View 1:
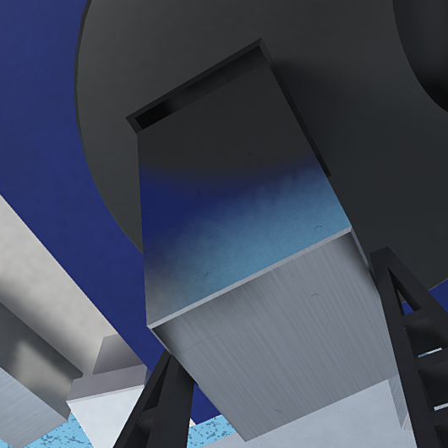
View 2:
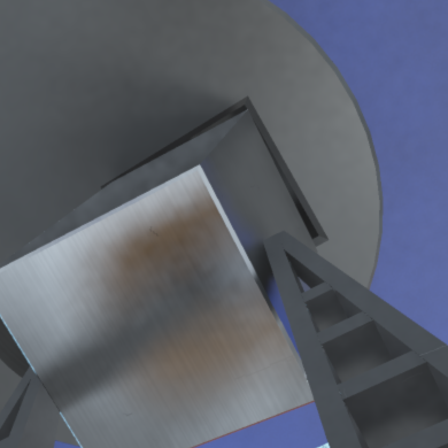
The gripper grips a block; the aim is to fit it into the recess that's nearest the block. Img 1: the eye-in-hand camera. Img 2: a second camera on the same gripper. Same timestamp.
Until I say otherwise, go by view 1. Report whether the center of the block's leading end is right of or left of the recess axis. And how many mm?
right, 1 mm
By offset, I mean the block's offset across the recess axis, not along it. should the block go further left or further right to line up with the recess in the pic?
further left
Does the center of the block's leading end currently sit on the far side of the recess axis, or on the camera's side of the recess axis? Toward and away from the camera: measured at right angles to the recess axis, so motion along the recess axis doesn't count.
far side
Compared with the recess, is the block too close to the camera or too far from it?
Too far
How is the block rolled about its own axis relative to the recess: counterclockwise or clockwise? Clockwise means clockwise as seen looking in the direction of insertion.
clockwise
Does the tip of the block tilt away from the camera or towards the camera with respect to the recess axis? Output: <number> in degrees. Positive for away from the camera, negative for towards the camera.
-4
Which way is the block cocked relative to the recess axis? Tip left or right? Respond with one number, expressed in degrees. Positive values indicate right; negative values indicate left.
-9
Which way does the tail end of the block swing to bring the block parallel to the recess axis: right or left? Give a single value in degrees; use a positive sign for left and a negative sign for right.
9
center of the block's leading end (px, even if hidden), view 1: (233, 156)
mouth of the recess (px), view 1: (231, 147)
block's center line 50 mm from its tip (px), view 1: (264, 260)
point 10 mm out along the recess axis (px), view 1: (230, 160)
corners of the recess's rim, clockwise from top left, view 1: (133, 119), (259, 46), (323, 173), (208, 231)
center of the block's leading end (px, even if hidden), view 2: (213, 215)
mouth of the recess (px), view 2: (215, 213)
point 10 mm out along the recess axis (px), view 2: (217, 226)
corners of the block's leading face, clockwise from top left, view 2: (114, 182), (247, 112), (314, 249), (184, 308)
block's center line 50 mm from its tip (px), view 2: (179, 278)
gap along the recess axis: 5 mm
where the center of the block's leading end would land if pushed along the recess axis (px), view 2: (213, 210)
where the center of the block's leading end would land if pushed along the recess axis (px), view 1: (233, 150)
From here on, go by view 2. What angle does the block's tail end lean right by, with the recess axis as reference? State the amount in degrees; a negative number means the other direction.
-8
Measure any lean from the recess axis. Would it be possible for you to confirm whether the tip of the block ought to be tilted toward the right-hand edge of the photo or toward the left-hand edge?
It ought to be tilted toward the left-hand edge.
